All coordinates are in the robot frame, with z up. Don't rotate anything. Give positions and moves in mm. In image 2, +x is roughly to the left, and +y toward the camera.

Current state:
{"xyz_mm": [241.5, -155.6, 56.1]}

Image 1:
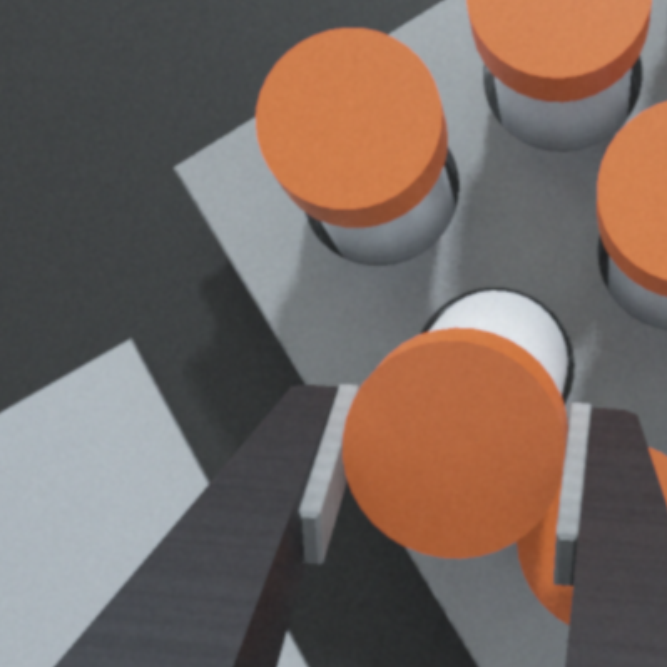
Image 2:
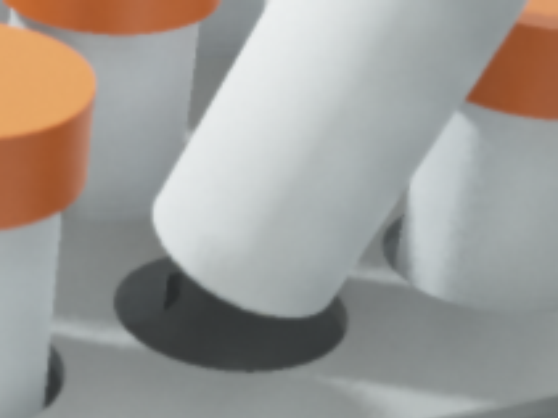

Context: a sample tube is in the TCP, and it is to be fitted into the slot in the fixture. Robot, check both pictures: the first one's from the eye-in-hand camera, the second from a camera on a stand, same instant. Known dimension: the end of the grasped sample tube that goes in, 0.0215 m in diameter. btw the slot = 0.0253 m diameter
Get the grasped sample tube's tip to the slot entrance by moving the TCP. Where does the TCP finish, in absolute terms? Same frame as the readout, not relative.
[241.7, -154.7, 50.1]
